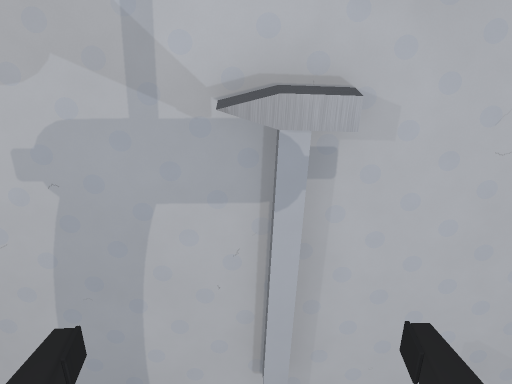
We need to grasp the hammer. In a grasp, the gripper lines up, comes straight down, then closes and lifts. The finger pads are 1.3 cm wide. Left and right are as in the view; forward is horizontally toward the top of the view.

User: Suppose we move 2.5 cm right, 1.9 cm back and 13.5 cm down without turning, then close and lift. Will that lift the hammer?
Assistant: Yes
